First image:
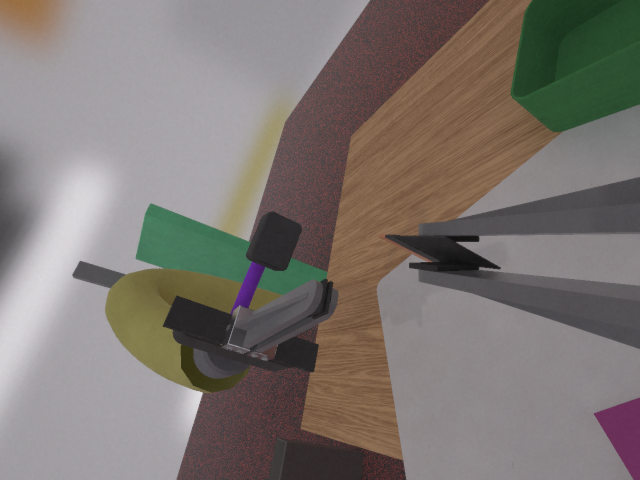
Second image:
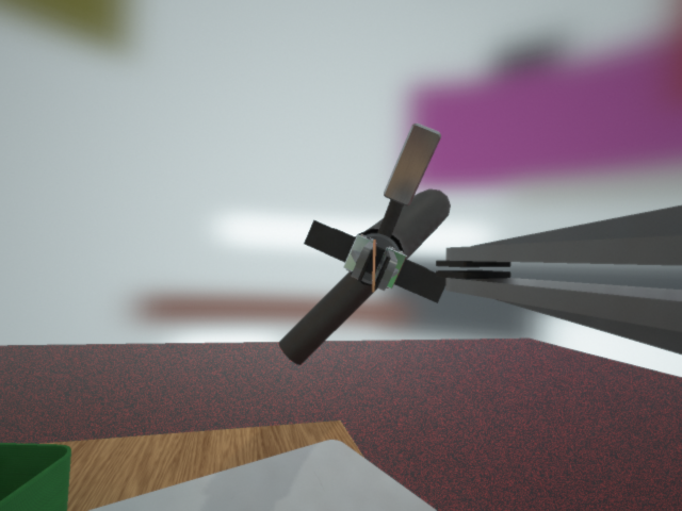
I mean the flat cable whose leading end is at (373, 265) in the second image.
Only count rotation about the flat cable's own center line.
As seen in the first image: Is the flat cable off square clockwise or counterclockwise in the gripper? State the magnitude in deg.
23 degrees clockwise
